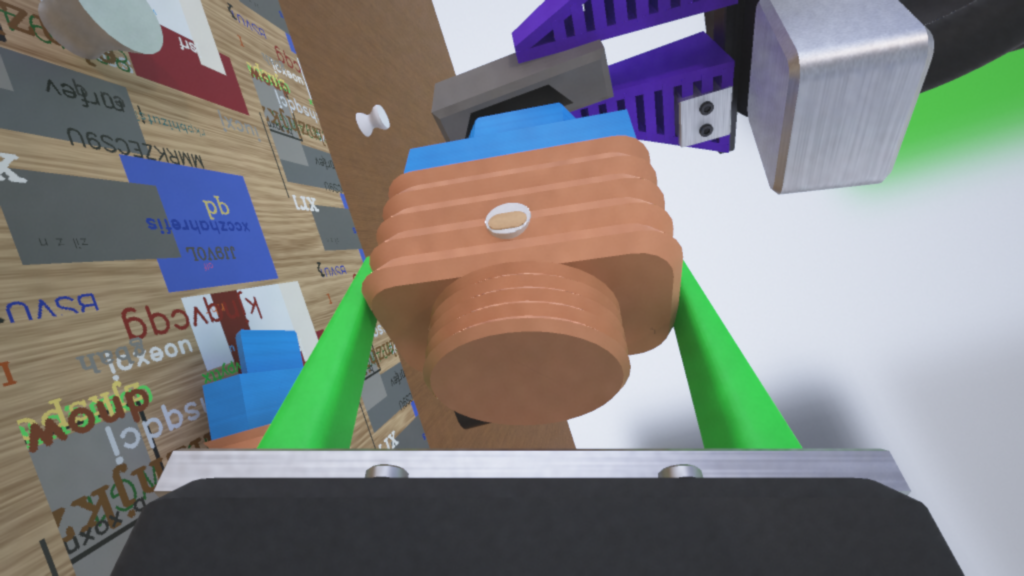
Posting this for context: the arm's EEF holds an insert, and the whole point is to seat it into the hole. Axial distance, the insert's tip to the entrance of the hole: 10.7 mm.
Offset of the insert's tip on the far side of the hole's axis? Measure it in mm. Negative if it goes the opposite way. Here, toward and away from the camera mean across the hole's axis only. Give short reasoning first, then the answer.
Tip at (520, 121), hole at (513, 111)
Gap along the axis ≈ 10.7 mm
Pushed straight in, it lands at (517, 105)
Its miss has a component of 5.0 px toward the camera
Scale that way ≈ 3.13 px/mm
Offset = 5.0 / 3.13 = 1.6 mm
Final answer: -1.6

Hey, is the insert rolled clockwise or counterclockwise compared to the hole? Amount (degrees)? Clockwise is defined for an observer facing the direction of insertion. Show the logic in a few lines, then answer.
Across its tip, its midline runs from (467, 131) to (574, 111)
Matched to the hole, that would run from (470, 137) to (573, 104)
So it's rolled about 8° clockwise
Final answer: 8° clockwise

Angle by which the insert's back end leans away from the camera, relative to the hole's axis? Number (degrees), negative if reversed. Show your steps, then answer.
If it were straight, the insert would be seen about 27° from end-on
It's seen about 29° from end-on
Its back end leans 29 - 27 = 2° away from the camera, so its tip points toward the camera
Final answer: +2

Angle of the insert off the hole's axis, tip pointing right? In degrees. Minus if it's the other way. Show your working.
Tip at (520, 121)
50 mm back along its center line: (522, 238)
If it were straight, that would be at (537, 230)
The difference has a component of 15.3 px left
At about 4.57 px/mm, that's 15.3 / 4.57 = 3.3 mm
Its back end leans asin(3.3 / 50) = 4° that way, so its tip points right
Final answer: +4

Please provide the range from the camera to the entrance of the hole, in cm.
15.5 cm

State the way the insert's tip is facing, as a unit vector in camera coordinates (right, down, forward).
[0.00, -0.75, 0.66]
